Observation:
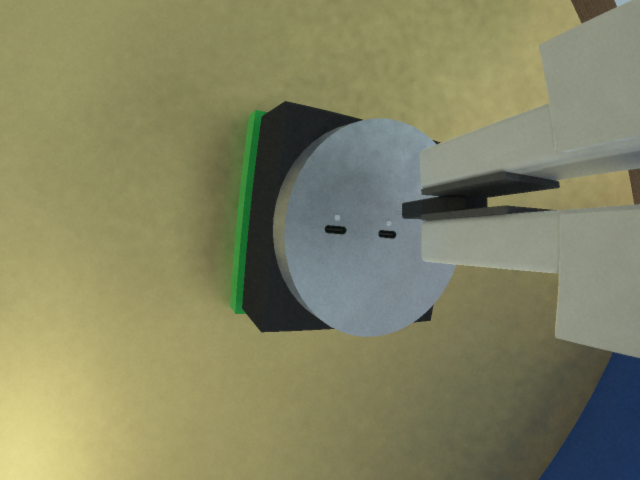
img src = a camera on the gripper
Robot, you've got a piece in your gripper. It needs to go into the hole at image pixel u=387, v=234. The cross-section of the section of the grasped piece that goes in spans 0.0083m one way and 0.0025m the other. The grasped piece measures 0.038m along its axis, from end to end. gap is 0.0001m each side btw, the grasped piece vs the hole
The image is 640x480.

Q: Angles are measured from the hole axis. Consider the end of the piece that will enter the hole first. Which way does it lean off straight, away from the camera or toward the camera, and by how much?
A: Away from the camera, 9°
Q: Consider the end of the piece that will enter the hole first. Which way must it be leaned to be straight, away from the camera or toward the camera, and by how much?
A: Toward the camera, 9°
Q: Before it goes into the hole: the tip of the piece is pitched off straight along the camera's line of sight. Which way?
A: Away from the lens
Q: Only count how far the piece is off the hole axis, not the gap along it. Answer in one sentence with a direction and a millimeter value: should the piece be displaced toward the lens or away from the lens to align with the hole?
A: It should be displaced 1.0 mm toward the lens.
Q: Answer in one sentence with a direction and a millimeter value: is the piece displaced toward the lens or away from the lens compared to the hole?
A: It is displaced 1.0 mm away from the lens.
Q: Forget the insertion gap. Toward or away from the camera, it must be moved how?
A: Toward the camera
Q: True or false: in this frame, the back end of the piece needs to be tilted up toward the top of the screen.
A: False
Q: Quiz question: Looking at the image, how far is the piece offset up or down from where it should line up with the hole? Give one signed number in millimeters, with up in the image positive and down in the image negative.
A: +8.8 mm
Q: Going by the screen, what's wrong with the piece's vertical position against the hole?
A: It's high
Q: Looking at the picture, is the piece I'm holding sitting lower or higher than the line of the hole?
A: higher
